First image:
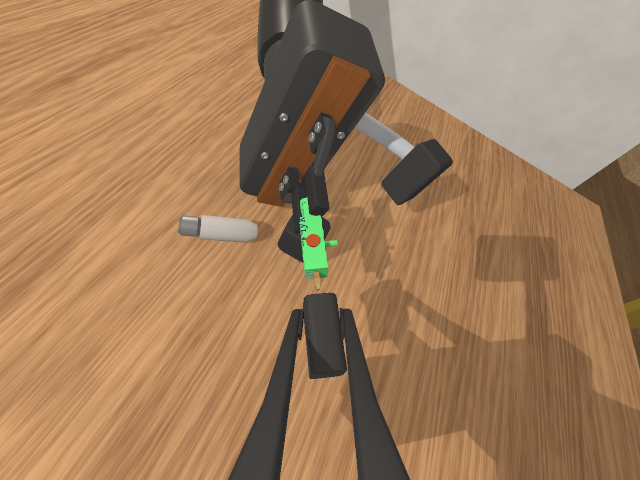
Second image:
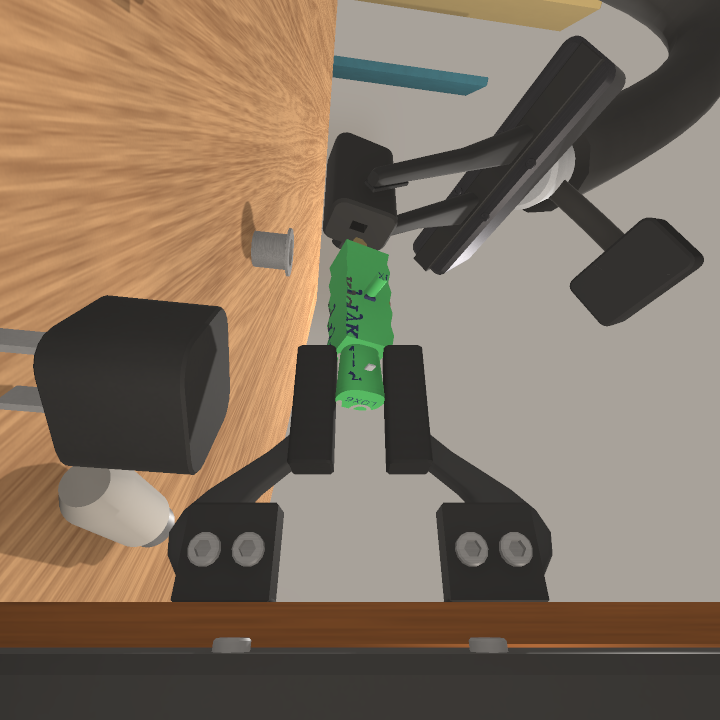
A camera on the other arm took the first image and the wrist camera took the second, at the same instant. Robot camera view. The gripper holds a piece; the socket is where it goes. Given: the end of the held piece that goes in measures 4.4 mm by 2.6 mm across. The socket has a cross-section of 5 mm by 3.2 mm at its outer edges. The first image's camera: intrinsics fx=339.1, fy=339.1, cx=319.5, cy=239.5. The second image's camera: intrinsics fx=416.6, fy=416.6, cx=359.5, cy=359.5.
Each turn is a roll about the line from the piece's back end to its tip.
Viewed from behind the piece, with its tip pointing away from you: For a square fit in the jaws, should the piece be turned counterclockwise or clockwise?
Counterclockwise

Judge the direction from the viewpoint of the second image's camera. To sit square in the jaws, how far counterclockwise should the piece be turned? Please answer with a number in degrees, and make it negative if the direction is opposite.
+26

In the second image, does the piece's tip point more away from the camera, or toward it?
Away
